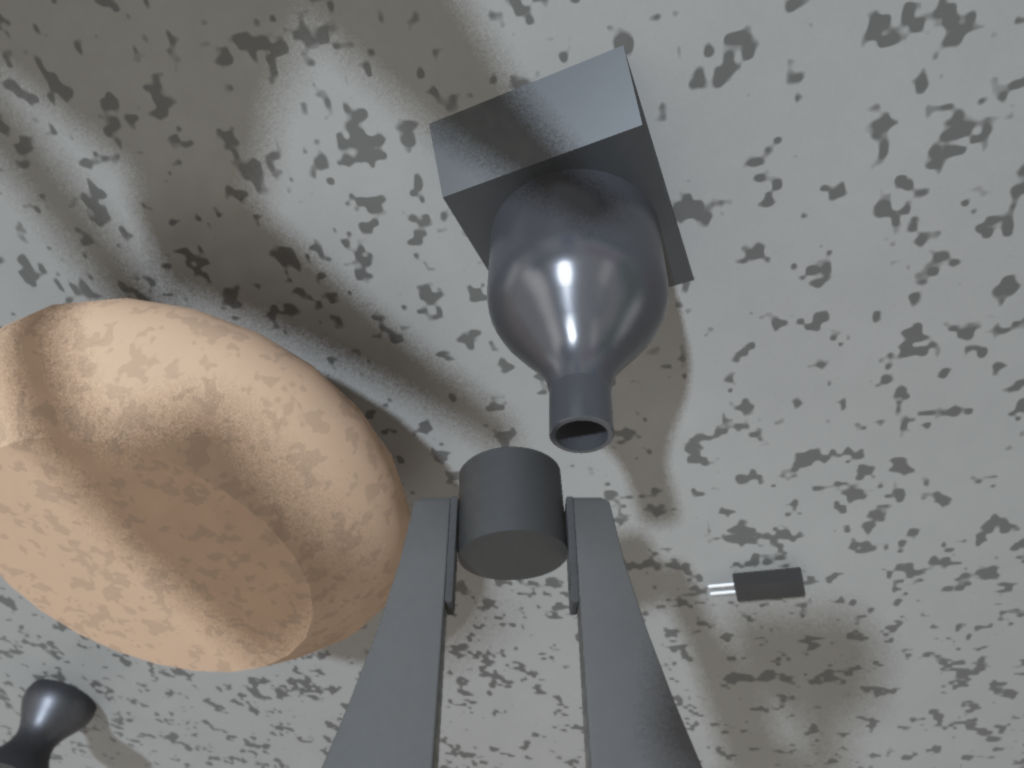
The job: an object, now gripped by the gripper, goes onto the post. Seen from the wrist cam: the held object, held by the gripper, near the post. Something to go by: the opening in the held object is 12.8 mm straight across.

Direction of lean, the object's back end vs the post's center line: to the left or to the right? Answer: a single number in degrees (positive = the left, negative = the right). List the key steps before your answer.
Leading end at (509, 474)
10 mm back along its center line: (511, 526)
If it were straight, that would be at (507, 526)
The difference has a component of 4.3 px to the right
At about 6.08 px/mm, that's 4.3 / 6.08 = 0.7 mm
Its back end leans asin(0.7 / 10) = 4° that way, so its leading end points to the left
Answer: -4
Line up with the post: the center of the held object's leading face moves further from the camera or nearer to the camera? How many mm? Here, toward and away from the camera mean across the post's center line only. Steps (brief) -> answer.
Leading end at (509, 474), post at (581, 436)
Gap along the axis ≈ 4.9 mm
Pushed straight on, it lands at (510, 450)
Its miss has a component of 15.4 px further from the camera
Scale that way ≈ 3.24 px/mm
Offset = 15.4 / 3.24 = 4.8 mm
Answer: Nearer, 4.8 mm
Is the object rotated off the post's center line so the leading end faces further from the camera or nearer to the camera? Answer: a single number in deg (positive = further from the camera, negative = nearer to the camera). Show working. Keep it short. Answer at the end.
Leading end at (509, 474)
10 mm back along its center line: (511, 526)
If it were straight, that would be at (507, 526)
The difference has a component of 0.3 px nearer to the camera
At about 2.9 px/mm, that's 0.3 / 2.9 = 0.1 mm
Its back end leans asin(0.1 / 10) = 1° that way, so its leading end points further from the camera
Answer: 1
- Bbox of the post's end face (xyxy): [549, 416, 614, 453]
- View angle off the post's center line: 55°
